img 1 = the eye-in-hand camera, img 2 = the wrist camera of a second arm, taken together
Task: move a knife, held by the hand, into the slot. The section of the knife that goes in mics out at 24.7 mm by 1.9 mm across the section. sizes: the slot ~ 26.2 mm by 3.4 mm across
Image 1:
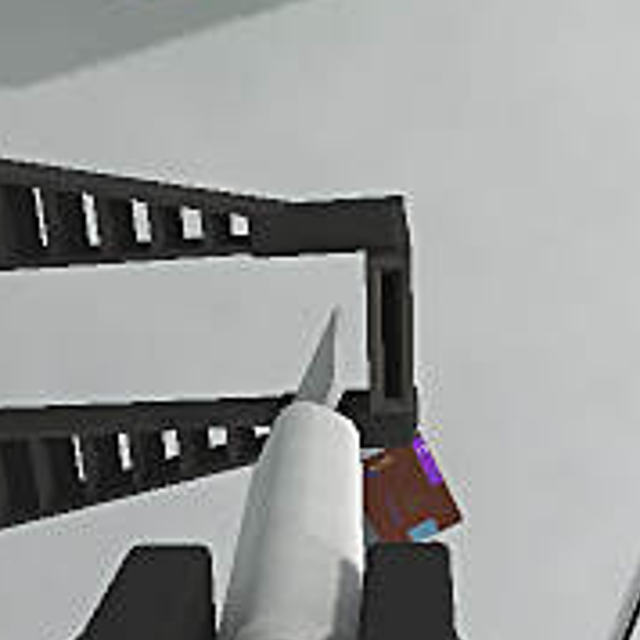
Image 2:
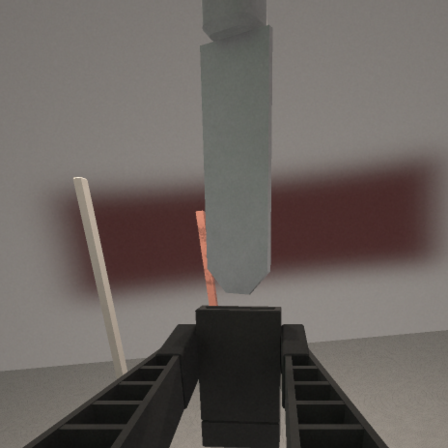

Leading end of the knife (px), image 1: (316, 355)
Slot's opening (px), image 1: (390, 337)
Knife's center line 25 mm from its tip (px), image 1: (313, 384)
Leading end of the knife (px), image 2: (237, 293)
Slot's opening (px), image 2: (239, 307)
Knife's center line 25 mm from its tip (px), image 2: (236, 216)
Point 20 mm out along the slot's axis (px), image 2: (238, 254)
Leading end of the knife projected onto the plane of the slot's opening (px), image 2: (238, 315)
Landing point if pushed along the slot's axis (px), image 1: (317, 347)
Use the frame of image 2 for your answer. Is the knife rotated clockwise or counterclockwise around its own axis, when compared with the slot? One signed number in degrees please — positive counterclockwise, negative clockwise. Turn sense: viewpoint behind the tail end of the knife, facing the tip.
-26
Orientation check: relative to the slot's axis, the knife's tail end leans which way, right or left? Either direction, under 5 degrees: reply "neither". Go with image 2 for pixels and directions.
neither
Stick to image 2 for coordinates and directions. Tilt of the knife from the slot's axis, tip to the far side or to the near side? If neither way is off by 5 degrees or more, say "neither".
neither
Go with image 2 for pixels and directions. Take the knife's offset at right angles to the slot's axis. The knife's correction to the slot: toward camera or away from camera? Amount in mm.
Away from camera, 15.1 mm.
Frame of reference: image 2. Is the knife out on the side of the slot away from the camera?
No
